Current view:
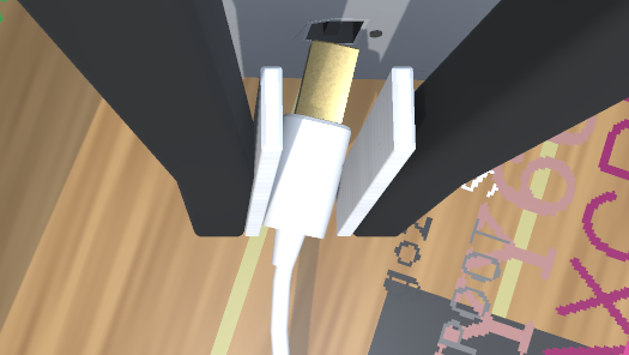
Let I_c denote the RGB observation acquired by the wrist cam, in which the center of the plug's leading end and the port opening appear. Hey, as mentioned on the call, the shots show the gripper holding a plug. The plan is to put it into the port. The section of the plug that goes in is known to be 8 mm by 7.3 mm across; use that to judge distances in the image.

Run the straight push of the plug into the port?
No. Swing the plug's rear end 14° right and 10° to the near side, pivoting on its tip. Twist it 2° clockwise, as seen from its rear end. Then push it straight in.
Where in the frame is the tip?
[333, 47]
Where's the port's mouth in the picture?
[333, 32]
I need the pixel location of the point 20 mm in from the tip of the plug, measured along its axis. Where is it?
[304, 171]
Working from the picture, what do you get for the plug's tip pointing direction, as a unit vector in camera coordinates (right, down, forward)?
[0.22, -0.97, -0.14]
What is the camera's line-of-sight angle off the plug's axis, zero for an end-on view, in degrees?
79
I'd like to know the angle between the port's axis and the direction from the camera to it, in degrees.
67
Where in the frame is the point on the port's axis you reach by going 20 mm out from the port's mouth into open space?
[334, 154]
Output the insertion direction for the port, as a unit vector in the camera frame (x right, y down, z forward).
[0.00, -1.00, 0.07]
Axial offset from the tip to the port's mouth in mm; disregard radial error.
2.6 mm
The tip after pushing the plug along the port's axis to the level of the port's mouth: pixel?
[333, 32]
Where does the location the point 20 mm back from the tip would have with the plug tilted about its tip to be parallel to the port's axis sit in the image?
[334, 170]
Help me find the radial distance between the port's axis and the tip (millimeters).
0.0
